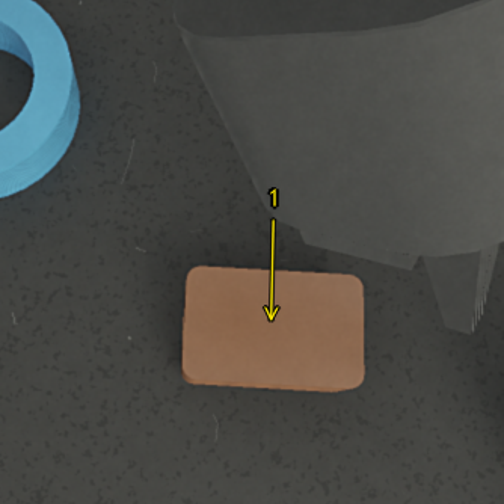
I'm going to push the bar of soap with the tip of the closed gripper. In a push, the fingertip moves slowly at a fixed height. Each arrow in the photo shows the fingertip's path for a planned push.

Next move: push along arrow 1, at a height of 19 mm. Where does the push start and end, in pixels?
From (273, 219) to (271, 319)

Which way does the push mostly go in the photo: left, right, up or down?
down

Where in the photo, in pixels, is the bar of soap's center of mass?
(268, 330)

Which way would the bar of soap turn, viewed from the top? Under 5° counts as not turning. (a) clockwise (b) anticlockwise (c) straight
c
